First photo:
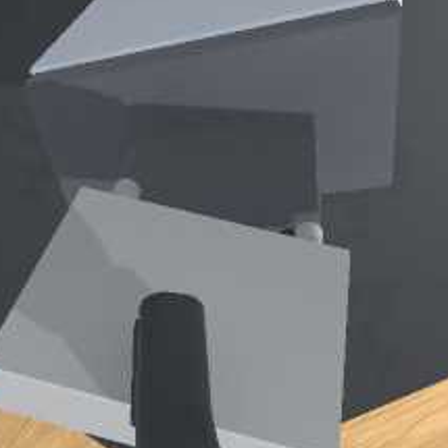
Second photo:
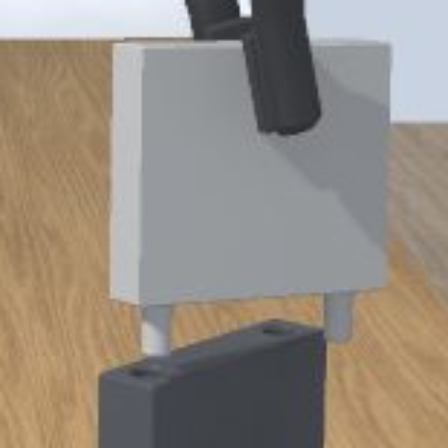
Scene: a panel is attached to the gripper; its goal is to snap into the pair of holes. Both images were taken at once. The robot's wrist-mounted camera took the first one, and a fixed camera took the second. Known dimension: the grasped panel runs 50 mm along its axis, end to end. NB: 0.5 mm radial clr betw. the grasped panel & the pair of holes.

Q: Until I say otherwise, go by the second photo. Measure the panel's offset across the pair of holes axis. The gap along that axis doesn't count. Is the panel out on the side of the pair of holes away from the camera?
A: No
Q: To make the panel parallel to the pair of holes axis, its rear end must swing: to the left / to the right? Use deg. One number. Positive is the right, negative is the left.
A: 0
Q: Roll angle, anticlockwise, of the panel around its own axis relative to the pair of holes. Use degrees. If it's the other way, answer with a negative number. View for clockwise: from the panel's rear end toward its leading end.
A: -20
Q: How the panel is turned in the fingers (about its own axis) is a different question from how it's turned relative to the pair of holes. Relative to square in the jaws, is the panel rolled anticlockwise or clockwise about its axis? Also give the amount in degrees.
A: Anticlockwise, 3 degrees
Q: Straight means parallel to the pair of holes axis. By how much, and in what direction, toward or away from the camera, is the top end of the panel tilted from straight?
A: 6° away from the camera
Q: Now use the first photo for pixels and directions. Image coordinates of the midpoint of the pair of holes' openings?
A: [202, 250]
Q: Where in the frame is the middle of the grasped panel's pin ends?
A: [217, 209]
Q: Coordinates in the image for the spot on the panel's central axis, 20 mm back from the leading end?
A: [196, 281]
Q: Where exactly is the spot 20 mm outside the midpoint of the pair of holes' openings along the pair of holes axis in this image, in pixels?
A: [189, 313]
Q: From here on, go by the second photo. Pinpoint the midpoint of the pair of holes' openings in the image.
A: [216, 350]
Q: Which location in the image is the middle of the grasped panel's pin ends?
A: [249, 348]
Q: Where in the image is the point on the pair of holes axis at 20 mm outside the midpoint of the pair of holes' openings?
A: [218, 234]
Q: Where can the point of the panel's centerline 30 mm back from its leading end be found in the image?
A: [252, 165]
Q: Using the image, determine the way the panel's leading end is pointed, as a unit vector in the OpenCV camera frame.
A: [-0.02, 1.00, 0.08]
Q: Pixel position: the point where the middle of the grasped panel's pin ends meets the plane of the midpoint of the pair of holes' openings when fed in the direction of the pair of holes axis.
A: [248, 369]
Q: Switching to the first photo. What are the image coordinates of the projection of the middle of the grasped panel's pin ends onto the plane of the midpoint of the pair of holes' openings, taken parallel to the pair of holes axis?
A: [219, 199]
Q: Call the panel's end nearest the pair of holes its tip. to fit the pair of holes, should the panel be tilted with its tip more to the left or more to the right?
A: left
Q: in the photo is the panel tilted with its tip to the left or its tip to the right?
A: right
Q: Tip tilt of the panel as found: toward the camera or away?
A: As found, the tip is tilted 5° toward the camera.
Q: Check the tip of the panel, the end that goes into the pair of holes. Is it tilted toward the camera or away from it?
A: Toward the camera
